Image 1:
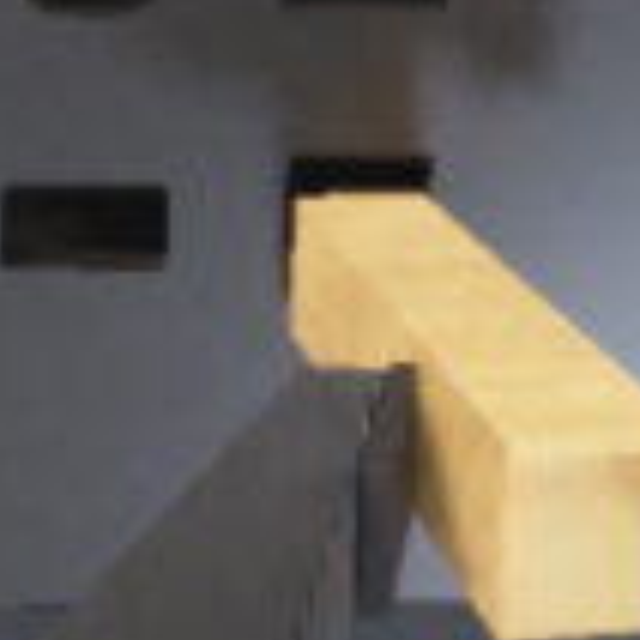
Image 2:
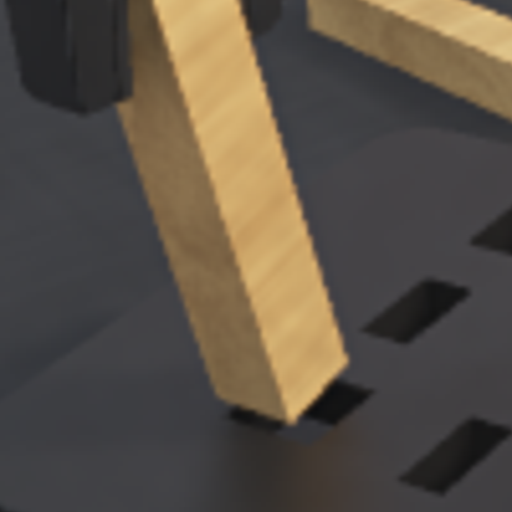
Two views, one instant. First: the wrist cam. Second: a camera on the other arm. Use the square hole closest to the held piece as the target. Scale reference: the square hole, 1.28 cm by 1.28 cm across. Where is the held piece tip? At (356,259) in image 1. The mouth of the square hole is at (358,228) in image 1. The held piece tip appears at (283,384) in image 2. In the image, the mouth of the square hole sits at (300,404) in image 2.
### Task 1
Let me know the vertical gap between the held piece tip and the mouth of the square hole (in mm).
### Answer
2 mm
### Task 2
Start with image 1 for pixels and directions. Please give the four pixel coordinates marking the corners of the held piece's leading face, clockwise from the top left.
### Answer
(302,204), (413,202), (409,314), (298,318)
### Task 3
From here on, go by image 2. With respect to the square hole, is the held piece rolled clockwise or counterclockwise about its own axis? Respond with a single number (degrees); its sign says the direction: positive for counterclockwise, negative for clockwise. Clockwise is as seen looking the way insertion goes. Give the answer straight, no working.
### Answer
-1
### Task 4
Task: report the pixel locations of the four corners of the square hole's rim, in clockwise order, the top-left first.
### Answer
(228,415), (291,366), (371,392), (309,443)
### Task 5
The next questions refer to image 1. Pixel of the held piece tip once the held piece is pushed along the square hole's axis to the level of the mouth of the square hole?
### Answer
(356,254)
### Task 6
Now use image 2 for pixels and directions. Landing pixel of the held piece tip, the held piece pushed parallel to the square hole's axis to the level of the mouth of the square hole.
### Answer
(285,398)
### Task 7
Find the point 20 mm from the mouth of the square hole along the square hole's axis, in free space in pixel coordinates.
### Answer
(281,266)
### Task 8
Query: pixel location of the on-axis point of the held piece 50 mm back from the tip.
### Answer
(179,62)
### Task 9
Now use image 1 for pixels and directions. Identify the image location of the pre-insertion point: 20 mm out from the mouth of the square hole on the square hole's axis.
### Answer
(359,279)
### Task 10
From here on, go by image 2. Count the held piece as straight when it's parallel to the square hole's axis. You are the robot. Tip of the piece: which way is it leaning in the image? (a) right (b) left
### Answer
a
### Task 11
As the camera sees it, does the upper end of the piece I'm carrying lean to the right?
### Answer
No
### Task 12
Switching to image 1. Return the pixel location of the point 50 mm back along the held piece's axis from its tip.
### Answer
(499,423)
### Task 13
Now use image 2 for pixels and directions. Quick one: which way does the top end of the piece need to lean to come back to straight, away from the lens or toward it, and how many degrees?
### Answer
Away from the lens, 8°
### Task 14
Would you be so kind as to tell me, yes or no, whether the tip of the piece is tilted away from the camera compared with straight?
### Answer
Yes
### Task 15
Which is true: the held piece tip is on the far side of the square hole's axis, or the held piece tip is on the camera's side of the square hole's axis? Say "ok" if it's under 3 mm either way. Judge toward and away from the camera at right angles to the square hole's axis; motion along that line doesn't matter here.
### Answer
ok
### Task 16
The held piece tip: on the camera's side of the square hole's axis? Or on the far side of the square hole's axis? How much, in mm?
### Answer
Far side, 2 mm
